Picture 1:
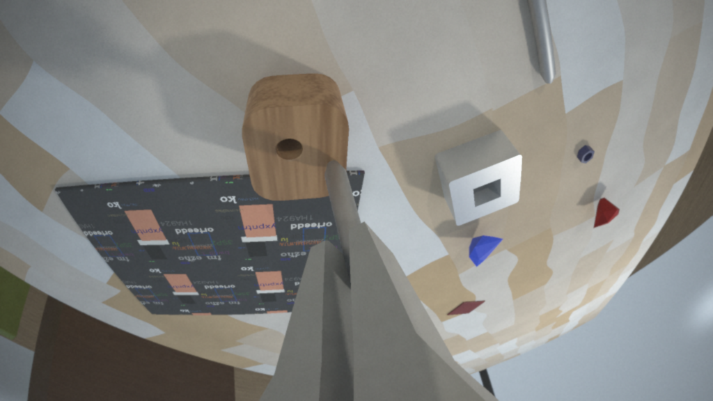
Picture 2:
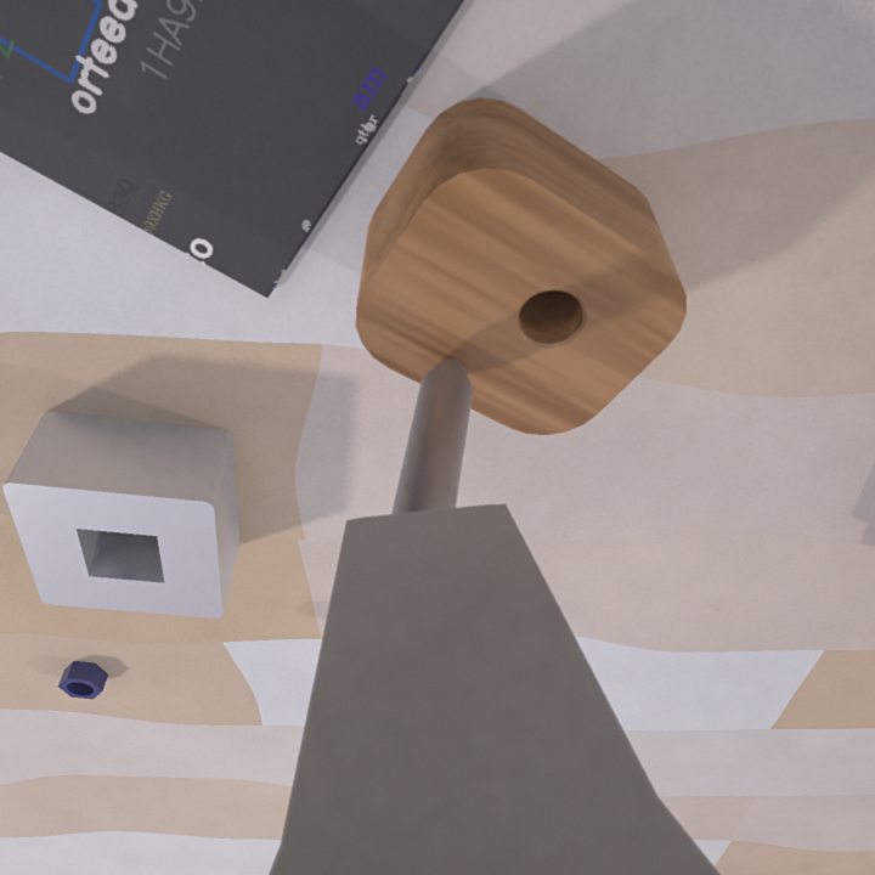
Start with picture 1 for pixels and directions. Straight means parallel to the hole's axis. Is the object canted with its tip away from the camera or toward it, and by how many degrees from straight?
Tip toward the camera, 6°

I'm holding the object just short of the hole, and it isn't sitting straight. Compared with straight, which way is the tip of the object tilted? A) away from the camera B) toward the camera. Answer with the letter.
B

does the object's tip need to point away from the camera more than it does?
yes

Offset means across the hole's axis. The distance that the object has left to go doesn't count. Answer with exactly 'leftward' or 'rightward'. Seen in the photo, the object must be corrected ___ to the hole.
leftward

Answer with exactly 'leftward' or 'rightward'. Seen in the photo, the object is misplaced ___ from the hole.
rightward

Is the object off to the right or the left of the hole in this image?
The right

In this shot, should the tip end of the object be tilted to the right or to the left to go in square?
It should be tilted to the right.

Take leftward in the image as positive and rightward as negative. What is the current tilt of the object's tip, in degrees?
4°

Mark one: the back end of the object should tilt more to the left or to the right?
left

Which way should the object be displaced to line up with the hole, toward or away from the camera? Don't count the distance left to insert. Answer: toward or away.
toward

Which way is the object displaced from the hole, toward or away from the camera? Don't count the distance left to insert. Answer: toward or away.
away

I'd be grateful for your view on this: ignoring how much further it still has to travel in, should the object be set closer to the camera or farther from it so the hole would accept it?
closer
